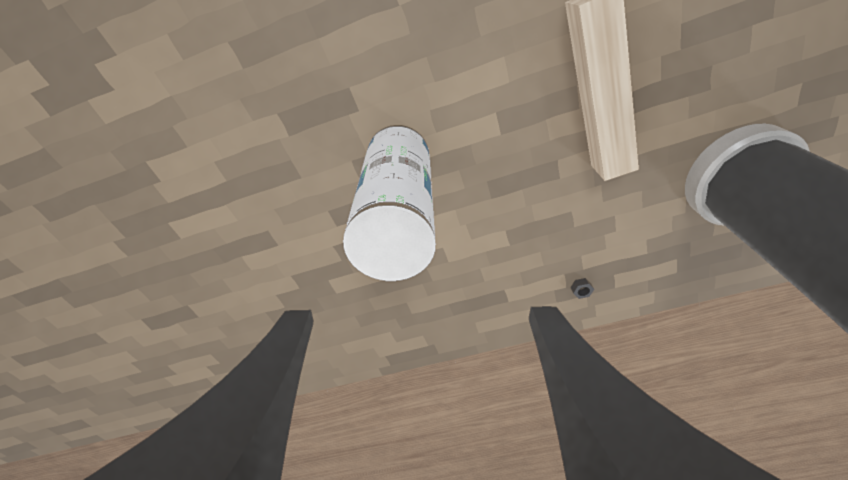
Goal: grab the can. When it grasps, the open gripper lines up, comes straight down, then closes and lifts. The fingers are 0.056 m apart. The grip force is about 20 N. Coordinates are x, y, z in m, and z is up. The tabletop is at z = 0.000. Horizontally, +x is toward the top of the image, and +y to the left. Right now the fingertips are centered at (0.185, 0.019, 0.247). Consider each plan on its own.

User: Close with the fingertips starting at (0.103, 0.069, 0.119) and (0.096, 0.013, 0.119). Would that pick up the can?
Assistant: No.

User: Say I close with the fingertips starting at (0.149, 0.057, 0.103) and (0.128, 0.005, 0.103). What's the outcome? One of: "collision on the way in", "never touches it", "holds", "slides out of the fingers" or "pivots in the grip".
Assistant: holds
